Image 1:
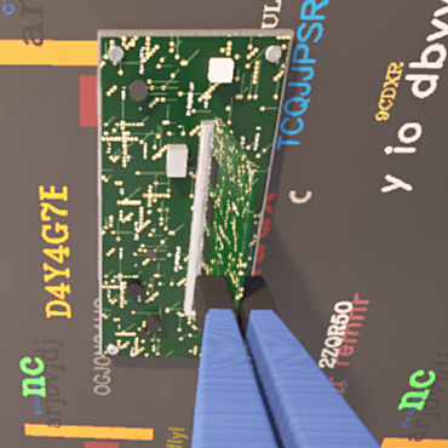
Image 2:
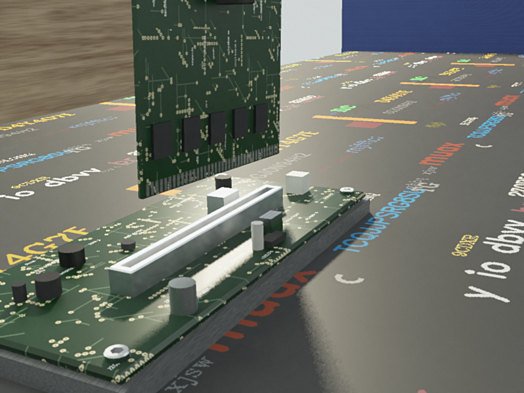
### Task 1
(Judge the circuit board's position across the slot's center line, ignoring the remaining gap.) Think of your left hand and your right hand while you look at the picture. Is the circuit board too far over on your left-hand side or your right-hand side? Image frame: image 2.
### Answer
It's too far over on the right-hand side.
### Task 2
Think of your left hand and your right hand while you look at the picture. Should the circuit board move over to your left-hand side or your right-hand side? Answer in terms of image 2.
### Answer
It should move over to the left-hand side.
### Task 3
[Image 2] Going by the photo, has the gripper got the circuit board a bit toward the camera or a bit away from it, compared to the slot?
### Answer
A bit away from the camera, 8.6 mm.
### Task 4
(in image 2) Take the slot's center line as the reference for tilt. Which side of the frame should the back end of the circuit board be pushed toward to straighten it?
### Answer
Left
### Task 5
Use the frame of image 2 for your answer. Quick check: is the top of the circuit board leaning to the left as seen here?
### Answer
No.
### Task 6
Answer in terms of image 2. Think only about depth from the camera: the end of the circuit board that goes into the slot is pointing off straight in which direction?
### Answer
Toward the camera
